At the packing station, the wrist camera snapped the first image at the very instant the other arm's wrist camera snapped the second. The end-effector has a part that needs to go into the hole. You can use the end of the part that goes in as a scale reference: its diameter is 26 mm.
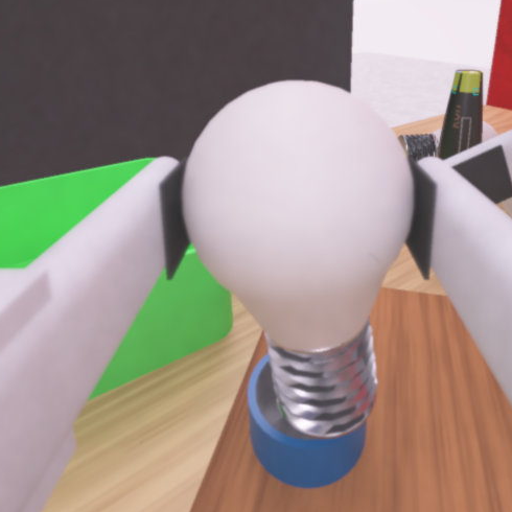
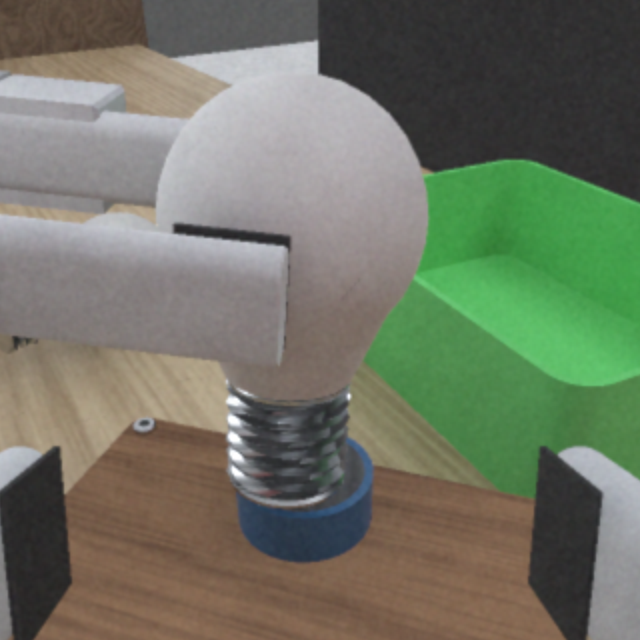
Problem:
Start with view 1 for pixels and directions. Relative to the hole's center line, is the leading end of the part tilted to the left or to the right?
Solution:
right

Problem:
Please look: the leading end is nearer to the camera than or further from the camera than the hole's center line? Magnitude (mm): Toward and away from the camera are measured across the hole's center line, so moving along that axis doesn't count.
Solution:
2.9 mm nearer

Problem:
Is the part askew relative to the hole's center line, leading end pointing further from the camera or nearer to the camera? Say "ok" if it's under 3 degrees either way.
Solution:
ok

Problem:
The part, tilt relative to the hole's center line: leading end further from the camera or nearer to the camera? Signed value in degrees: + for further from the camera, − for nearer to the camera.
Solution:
-2
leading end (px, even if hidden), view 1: (327, 392)
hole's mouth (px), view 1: (307, 387)
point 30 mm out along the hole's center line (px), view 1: (307, 293)
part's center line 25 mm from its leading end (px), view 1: (315, 311)
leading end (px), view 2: (286, 476)
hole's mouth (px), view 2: (303, 469)
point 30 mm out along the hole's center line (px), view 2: (300, 355)
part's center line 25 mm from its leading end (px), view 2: (288, 374)
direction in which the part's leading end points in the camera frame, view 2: [-0.03, 0.87, 0.50]
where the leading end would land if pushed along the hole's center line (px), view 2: (286, 482)
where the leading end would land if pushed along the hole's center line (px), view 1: (326, 397)

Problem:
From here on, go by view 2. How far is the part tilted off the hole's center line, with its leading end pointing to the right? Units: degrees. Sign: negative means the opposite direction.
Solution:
-3

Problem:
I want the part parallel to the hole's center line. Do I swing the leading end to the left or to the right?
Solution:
right

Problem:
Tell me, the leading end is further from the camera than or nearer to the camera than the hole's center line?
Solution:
nearer
